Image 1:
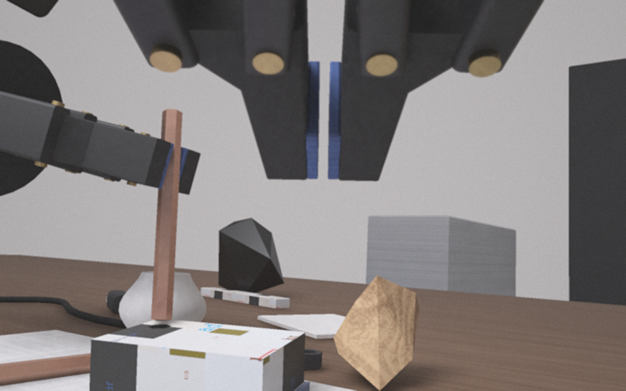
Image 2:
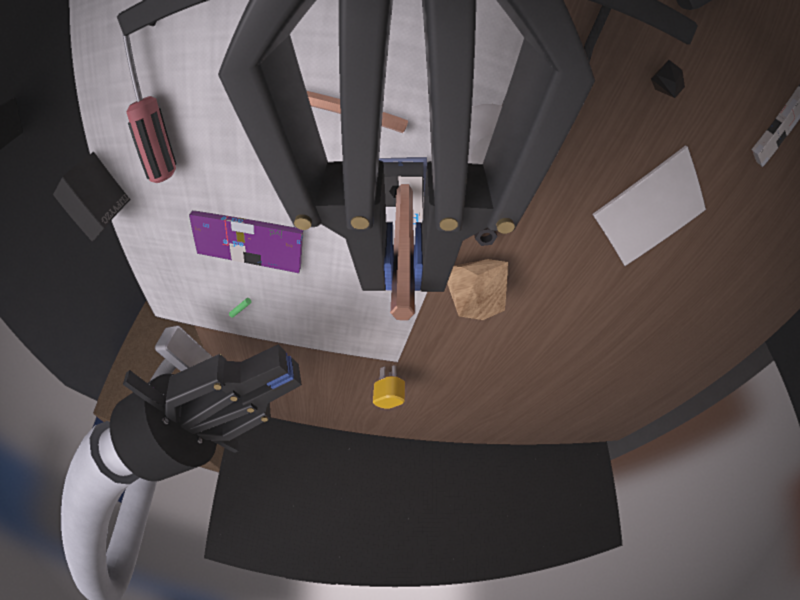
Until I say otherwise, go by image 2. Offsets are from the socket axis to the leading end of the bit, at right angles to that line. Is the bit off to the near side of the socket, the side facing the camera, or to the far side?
near

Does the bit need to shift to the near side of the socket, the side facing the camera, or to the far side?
far

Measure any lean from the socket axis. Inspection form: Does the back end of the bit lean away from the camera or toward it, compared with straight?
The back end leans 3° toward the camera.

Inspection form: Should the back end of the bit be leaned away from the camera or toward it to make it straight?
The back end should be leaned 3° away from the camera.

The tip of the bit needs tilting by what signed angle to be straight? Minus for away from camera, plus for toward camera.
+3°

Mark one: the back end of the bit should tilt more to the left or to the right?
left

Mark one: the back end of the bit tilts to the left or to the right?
right

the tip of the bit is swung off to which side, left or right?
left

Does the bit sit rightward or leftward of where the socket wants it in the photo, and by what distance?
Rightward, 3.6 mm

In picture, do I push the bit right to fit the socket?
No
